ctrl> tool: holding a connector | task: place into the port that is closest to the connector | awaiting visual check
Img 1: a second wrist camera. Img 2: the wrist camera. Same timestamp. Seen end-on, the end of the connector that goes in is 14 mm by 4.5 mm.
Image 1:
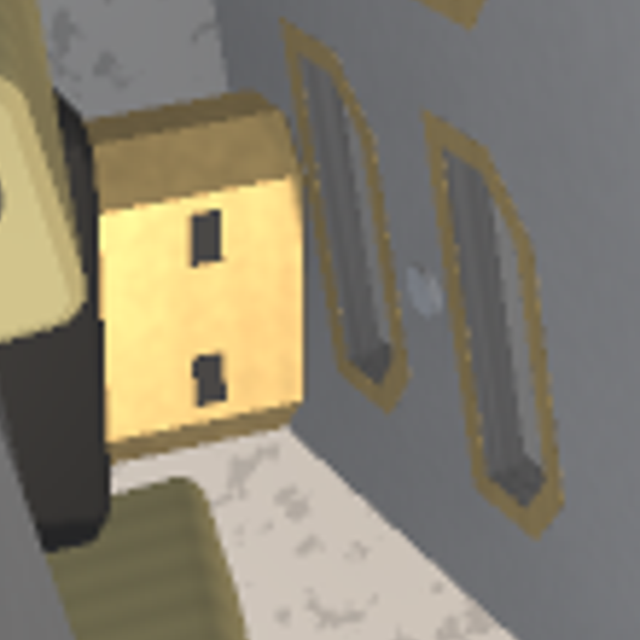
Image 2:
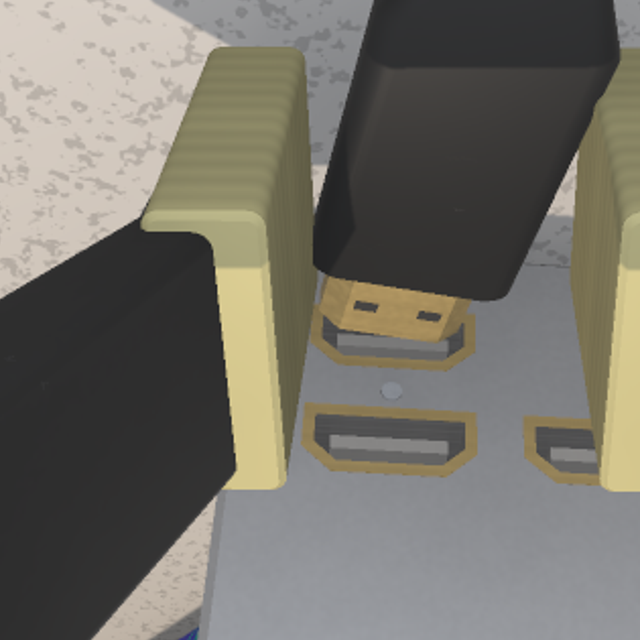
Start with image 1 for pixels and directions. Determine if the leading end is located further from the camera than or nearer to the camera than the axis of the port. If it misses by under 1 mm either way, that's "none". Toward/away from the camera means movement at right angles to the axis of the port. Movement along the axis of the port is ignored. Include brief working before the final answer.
Image 1: leading end at (284, 268), port at (350, 230)
Image 2: leading end at (388, 319), port at (393, 338)
Let g be the gap along the axis, d the offset away from image 1's camera, and s the offset downward in image 1
s ≈ 0.5 mm
In image 1 it looks 3.0 mm out along the axis: 0.94 g + 0.35 d = 3.0
In image 2 it looks -0.7 mm across the axis (right is positive): -0.56 d - 0.83 s = -0.7
Solving: g = 3.0 mm, d = 0.5 mm
Final answer: none

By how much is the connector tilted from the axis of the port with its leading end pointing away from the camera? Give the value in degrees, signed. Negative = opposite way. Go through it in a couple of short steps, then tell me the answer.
If it were straight, the connector would be seen about 71° from end-on
It's seen about 68° from end-on
Its tail end leans 71 - 68 = 3° nearer to the camera, so its leading end points further from the camera
Final answer: 3

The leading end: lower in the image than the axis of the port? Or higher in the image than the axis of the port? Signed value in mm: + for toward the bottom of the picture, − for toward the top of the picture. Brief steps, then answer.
Leading end at (284, 268), port at (350, 230)
Gap along the axis ≈ 3.0 mm
Pushed straight in, it lands at (350, 243)
Its miss has a component of 12.8 px toward the bottom of the picture
Scale that way ≈ 24.74 px/mm
Offset = 12.8 / 24.74 = 0.5 mm
Final answer: 0.5

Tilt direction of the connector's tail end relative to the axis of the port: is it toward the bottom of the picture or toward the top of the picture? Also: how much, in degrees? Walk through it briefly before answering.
Leading end at (284, 268)
10 mm back along its center line: (50, 314)
If it were straight, that would be at (58, 351)
The difference has a component of 36.6 px toward the top of the picture
At about 25.19 px/mm, that's 36.6 / 25.19 = 1.5 mm
Its tail end leans asin(1.5 / 10) = 9° that way, so its leading end points toward the bottom of the picture
Final answer: Up, 9°

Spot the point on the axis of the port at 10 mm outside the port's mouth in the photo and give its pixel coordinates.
(125, 312)

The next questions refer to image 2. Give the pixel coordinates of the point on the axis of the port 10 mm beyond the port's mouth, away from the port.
(401, 278)

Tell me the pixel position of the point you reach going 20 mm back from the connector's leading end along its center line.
(439, 184)

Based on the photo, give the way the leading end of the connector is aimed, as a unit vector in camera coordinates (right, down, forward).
[-0.24, 0.65, 0.72]

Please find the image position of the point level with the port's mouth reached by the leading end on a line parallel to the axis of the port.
(386, 336)

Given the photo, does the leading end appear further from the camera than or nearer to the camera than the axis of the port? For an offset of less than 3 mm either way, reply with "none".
none

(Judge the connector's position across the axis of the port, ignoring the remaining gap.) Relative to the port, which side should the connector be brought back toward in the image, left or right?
Right
